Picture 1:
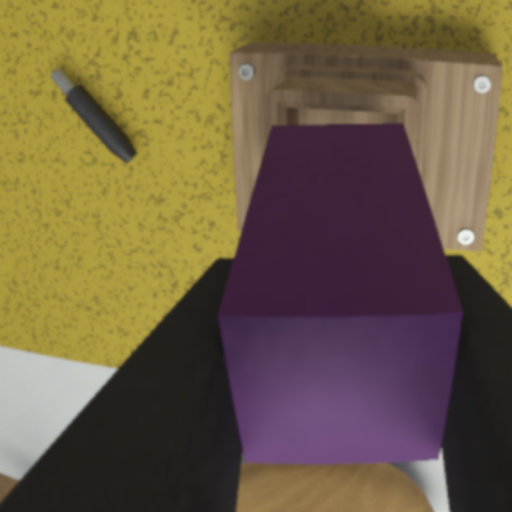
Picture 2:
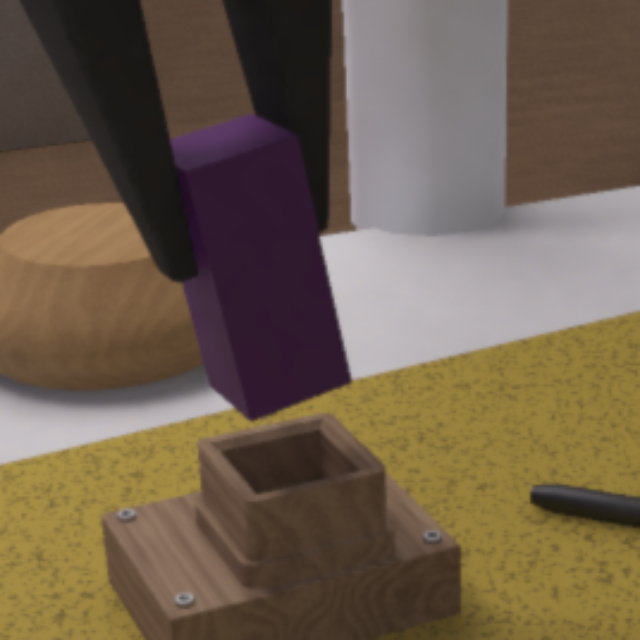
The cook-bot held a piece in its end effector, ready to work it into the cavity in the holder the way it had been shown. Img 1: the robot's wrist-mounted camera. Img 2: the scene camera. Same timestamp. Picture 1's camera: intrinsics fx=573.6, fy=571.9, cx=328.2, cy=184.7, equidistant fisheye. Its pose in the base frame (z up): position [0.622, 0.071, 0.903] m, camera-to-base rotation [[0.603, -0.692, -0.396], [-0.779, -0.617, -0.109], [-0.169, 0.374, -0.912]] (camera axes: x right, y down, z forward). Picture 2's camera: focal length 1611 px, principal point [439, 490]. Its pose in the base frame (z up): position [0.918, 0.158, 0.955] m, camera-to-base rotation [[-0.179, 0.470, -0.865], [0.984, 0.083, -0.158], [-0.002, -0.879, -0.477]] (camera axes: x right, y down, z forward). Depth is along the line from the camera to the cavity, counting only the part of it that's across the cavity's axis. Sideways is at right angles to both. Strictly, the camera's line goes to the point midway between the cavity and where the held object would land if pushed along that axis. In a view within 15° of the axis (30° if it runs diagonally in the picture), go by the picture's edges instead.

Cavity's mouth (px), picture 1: [338, 165]
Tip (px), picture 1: [338, 183]
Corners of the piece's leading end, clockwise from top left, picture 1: [271, 125], [403, 122], [399, 236], [279, 237]
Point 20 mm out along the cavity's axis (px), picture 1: [324, 196]
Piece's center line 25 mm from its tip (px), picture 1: [339, 245]
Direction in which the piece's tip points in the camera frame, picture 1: [0.01, -0.44, 0.90]
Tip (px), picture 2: [280, 384]
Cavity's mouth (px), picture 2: [290, 454]
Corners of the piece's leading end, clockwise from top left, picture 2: [209, 386], [307, 350], [352, 383], [250, 422]
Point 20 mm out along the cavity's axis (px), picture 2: [286, 382]
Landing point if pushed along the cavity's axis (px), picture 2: [284, 464]
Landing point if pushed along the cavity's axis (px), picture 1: [352, 150]

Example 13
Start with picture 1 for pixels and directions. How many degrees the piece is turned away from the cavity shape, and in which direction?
1.6° counterclockwise

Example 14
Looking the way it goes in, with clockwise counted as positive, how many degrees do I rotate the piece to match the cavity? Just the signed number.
+1.6

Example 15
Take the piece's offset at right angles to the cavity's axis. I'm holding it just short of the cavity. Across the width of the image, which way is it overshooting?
To the right.

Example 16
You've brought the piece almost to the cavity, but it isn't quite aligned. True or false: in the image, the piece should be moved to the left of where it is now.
True

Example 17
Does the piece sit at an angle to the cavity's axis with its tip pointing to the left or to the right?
Left

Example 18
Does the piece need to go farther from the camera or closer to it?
Farther from the camera, by 5.0 mm.

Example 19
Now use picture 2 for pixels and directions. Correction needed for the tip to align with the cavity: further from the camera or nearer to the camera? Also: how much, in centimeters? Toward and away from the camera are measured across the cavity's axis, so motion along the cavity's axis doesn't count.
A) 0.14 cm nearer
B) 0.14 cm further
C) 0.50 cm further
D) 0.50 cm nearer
C

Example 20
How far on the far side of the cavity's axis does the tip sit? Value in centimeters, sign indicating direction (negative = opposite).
-0.50
